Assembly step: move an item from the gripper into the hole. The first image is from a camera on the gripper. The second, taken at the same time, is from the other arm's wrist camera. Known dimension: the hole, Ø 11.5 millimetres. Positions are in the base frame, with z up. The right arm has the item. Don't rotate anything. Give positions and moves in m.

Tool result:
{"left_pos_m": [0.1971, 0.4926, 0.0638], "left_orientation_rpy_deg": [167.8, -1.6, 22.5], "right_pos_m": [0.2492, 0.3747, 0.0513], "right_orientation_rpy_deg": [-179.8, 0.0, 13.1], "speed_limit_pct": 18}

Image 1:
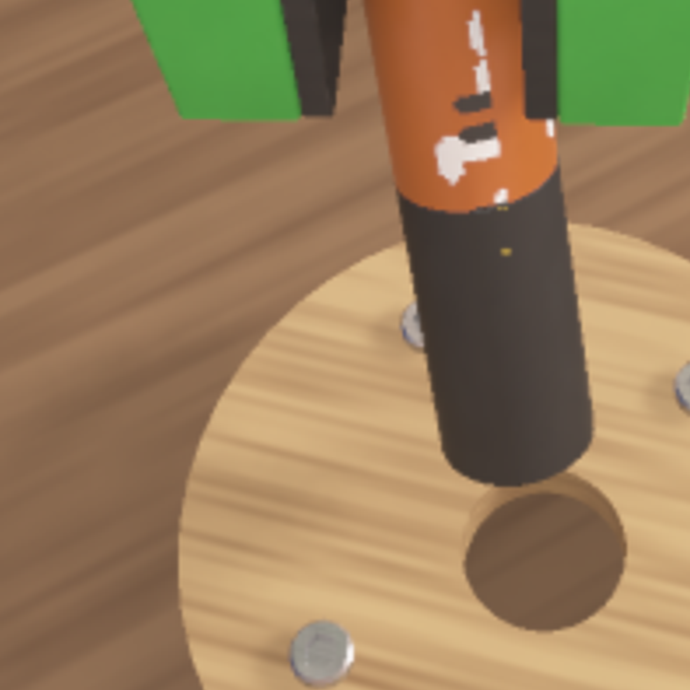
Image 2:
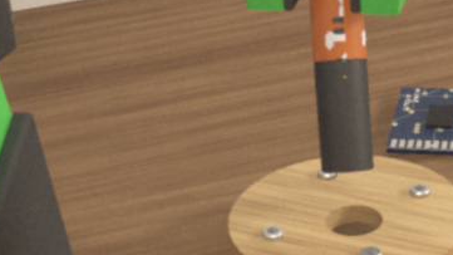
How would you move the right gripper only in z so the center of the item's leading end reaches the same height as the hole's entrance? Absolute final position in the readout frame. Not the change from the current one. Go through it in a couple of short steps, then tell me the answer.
Now at [0.2492, 0.3747, 0.0513]
Move by [0.0000, 0.0000, -0.0088]
x: 0.2492 + 0.0000 = 0.2492
y: 0.3747 + 0.0000 = 0.3747
z: 0.0513 - 0.0088 = 0.0425
Final answer: [0.2492, 0.3747, 0.0425]
